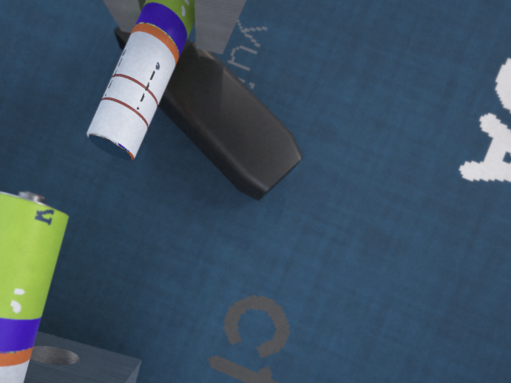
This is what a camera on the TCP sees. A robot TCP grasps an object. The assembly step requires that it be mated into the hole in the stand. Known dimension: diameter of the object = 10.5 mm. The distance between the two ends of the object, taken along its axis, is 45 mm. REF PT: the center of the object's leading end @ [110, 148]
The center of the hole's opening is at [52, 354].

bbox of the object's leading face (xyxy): [87, 133, 132, 161]
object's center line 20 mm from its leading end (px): [148, 62]
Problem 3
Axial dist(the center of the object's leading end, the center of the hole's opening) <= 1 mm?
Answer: no
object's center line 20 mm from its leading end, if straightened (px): [134, 57]
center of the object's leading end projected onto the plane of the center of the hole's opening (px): [53, 357]
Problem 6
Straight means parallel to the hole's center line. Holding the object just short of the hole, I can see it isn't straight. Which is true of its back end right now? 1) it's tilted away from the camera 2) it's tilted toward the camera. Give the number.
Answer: 2
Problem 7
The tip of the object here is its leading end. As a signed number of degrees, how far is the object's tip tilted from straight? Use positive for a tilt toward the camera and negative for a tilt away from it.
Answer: -3°
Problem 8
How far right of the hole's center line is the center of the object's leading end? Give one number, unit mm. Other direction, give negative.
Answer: 0.3
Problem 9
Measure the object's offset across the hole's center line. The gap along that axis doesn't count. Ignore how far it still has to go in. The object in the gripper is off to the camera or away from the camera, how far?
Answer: To the camera, 1.7 mm.
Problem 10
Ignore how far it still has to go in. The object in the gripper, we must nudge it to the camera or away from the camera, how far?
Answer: Away from the camera, 1.7 mm.
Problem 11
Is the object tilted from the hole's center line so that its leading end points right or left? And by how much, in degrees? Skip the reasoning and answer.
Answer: 8 deg left
